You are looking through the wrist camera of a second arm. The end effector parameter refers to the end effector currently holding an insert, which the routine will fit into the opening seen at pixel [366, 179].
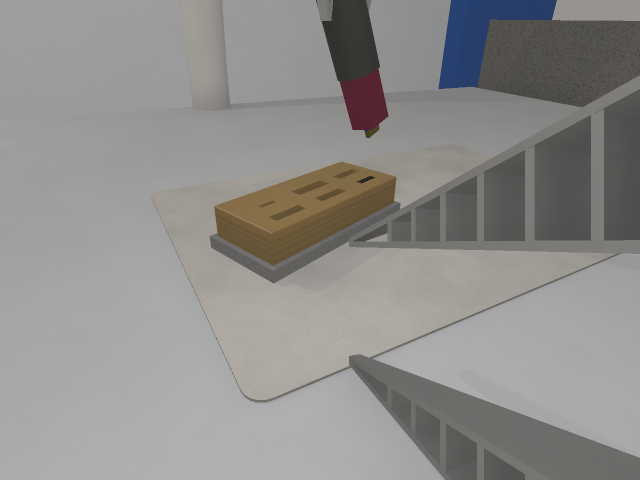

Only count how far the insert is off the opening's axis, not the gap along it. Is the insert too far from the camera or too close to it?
Too far from the camera, by 25.1 mm.
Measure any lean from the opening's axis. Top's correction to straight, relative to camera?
8° away from the camera.
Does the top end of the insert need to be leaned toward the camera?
No
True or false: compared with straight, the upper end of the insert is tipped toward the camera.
True
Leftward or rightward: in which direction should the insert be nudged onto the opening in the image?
Leftward
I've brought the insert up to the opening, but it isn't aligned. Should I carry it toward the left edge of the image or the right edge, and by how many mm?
The left edge, 2.2 mm
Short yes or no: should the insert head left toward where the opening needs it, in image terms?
Yes
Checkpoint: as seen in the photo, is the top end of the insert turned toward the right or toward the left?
left
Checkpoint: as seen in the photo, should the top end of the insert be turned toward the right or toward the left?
right
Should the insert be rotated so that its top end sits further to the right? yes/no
yes
